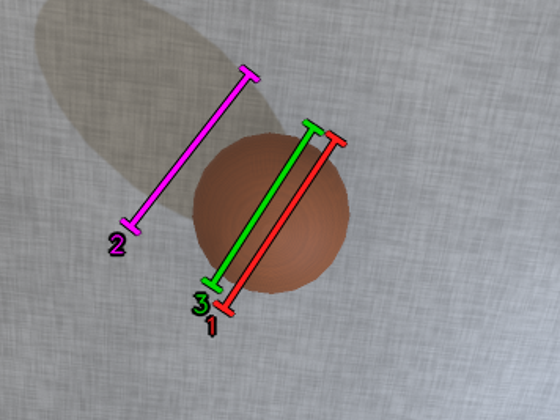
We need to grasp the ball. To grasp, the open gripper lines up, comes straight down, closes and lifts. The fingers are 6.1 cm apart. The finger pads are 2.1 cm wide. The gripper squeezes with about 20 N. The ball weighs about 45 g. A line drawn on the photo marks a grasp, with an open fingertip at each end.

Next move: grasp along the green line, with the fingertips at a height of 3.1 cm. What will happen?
It's held firmly, and lifts cleanly.
